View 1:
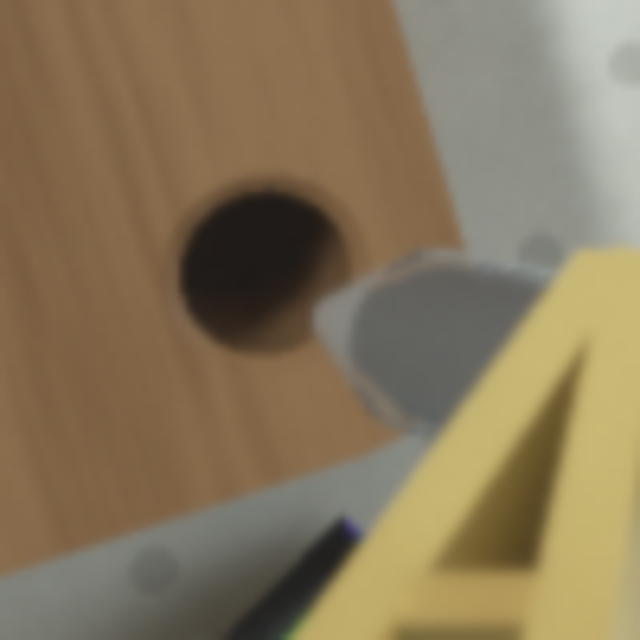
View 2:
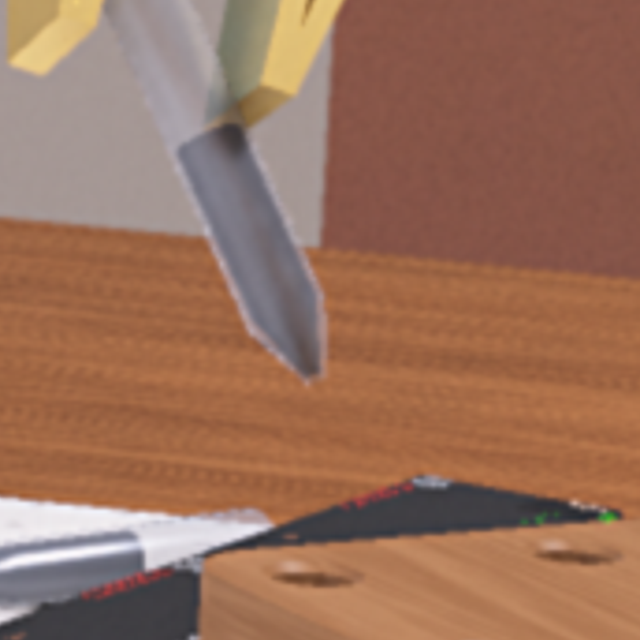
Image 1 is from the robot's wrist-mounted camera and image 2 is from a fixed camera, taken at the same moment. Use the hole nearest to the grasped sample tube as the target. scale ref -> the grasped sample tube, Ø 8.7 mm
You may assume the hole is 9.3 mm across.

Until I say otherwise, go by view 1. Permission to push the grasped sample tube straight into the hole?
No. Swing the grasped sample tube's back end 28° to the left, pivoting on its tip. Move the grasped sample tube 1.2 mm to the left and 1.1 mm toward the bottom of the picture. Then slide it straight in.
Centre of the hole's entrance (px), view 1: (267, 275)
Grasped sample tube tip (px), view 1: (331, 318)
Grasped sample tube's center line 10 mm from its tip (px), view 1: (454, 346)
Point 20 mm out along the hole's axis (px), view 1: (303, 337)
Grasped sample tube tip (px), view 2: (316, 379)
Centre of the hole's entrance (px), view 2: (312, 573)
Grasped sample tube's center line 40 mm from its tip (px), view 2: (164, 42)
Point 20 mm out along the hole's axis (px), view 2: (323, 389)
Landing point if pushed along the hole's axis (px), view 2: (304, 576)
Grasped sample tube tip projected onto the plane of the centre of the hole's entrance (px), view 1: (290, 254)
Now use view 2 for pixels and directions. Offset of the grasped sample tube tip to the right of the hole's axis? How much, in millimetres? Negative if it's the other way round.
-0.8
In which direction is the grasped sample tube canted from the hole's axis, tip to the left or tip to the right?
Right
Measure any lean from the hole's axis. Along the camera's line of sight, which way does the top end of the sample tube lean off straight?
Toward the camera
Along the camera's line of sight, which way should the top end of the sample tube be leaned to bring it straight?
Away from the camera
